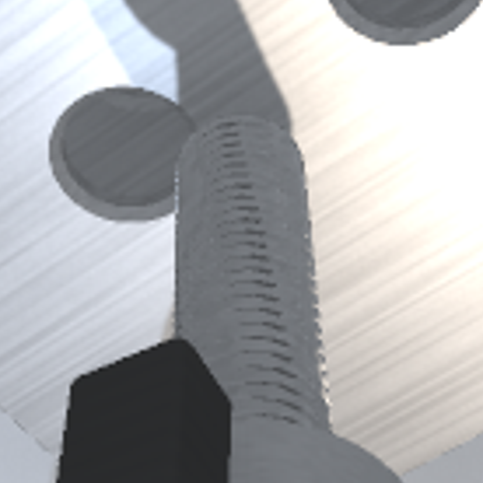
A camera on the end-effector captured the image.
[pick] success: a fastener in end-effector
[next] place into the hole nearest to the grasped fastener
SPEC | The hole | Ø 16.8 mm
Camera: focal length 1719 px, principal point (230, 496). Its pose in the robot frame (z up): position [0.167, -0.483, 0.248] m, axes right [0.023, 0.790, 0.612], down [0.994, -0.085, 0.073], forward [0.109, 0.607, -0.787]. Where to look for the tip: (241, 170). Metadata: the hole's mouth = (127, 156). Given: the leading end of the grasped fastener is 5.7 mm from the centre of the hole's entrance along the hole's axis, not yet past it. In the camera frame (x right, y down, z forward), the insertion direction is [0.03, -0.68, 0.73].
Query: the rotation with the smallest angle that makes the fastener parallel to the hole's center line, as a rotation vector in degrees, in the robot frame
[2, 4, 2]
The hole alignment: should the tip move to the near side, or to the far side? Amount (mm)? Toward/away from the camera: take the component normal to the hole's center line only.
far side, 3.1 mm
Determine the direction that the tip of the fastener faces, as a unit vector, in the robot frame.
[-0.53, 0.52, -0.67]
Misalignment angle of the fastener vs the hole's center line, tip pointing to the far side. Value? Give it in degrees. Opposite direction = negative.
4
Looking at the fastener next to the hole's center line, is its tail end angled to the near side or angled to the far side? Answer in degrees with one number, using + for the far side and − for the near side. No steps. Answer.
-4
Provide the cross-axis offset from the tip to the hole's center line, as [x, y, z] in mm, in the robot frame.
[0.9, -10.5, -9.9]
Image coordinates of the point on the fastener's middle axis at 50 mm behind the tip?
(250, 408)
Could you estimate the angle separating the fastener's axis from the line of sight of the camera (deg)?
28 deg
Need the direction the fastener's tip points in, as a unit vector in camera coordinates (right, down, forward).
[-0.01, -0.62, 0.78]
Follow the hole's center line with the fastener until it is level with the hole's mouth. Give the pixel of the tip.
(242, 145)
